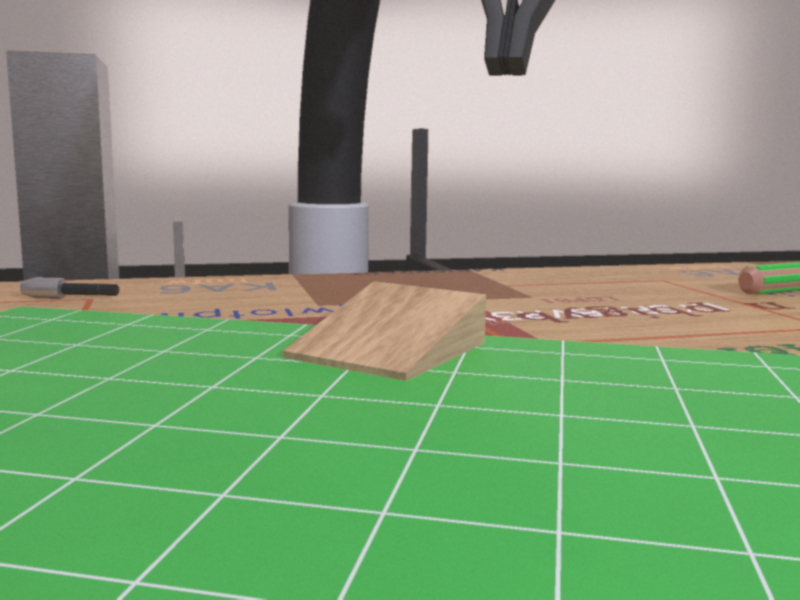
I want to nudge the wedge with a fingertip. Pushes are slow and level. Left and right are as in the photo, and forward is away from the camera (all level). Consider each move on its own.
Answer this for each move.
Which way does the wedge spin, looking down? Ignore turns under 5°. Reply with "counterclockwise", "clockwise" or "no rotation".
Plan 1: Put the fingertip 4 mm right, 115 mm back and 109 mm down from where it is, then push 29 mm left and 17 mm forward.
counterclockwise
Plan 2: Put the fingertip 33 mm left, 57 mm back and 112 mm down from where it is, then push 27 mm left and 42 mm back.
counterclockwise
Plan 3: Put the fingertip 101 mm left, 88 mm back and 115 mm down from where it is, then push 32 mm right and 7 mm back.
no rotation
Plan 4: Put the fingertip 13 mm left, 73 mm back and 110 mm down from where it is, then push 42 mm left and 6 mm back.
counterclockwise
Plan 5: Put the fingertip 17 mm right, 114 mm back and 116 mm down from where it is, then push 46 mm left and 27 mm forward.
counterclockwise
